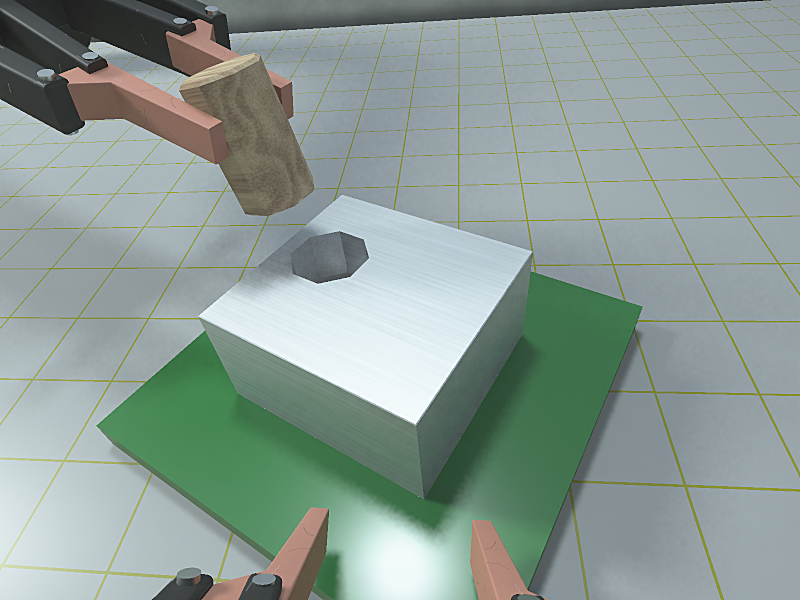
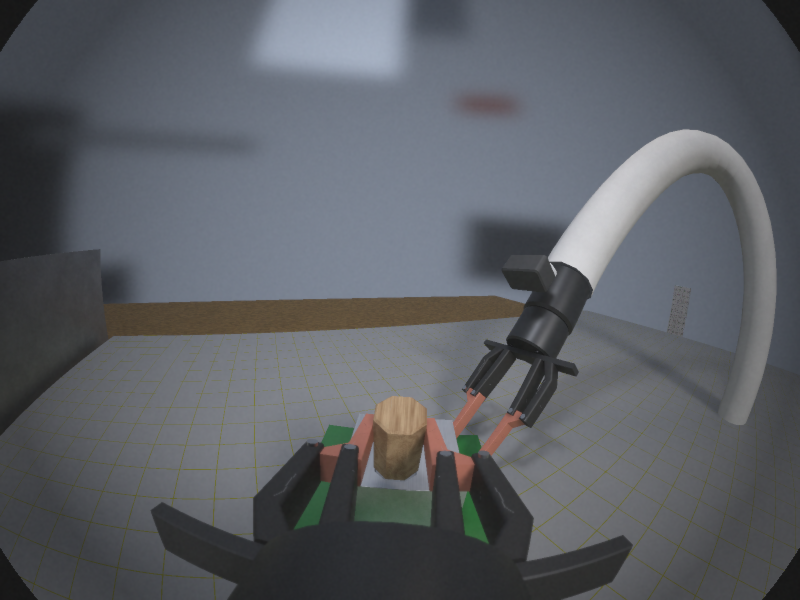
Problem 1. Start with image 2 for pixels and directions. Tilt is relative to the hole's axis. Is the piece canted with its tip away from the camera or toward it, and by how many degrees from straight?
Tip away from the camera, 14°

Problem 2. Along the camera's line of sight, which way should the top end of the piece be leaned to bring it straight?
Away from the camera

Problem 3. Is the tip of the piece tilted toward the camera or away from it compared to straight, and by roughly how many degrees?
Away from the camera, 14°

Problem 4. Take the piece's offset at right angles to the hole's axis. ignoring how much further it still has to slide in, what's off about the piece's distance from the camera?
it's too close
